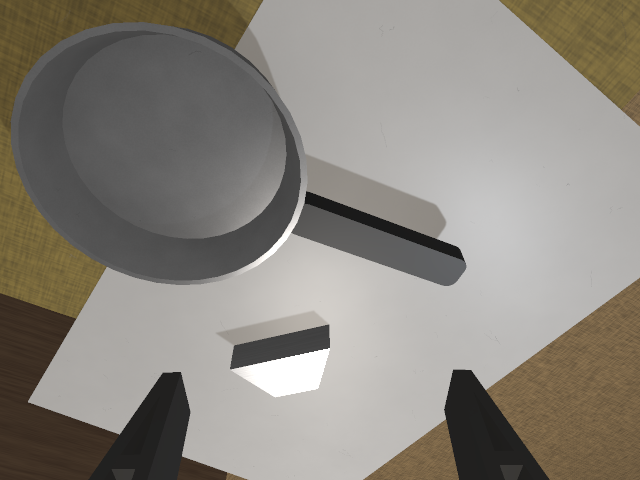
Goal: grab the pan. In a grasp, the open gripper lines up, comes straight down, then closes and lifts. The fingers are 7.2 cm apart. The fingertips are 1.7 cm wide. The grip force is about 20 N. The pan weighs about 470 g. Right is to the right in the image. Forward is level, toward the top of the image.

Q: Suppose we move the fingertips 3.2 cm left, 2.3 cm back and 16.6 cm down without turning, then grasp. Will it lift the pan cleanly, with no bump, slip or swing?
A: No.
